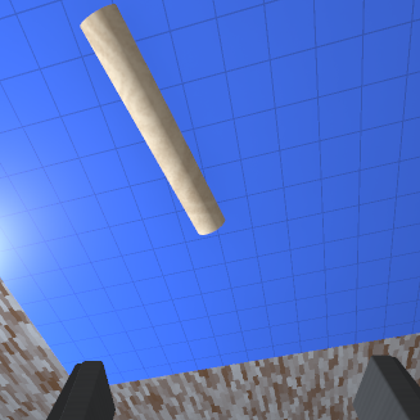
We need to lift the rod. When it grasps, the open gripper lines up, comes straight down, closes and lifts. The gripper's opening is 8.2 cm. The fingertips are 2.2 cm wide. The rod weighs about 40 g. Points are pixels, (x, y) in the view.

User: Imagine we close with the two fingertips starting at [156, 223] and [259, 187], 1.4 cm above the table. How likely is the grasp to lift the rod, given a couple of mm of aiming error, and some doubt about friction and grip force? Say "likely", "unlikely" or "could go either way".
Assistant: could go either way
